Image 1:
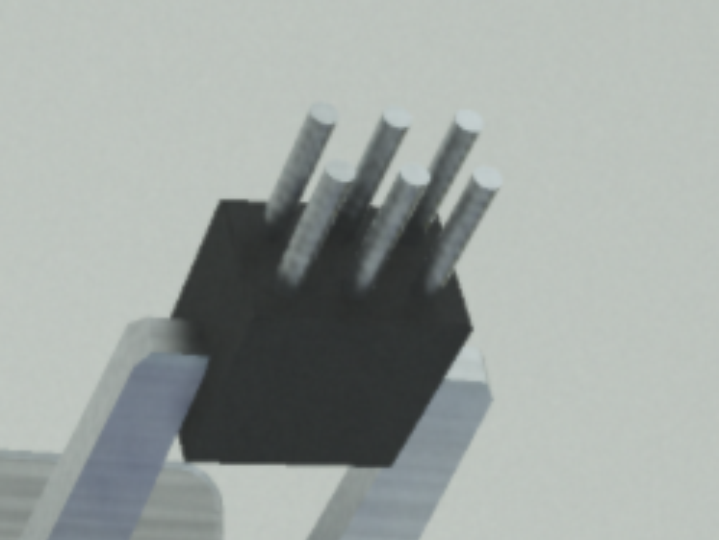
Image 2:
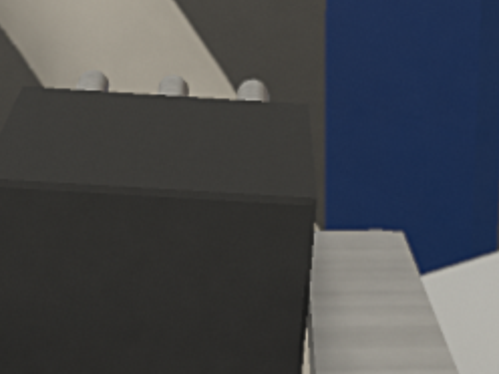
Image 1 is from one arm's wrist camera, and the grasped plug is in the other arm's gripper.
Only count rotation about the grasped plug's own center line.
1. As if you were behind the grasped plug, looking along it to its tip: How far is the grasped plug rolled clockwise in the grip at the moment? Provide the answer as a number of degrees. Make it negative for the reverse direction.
4.3
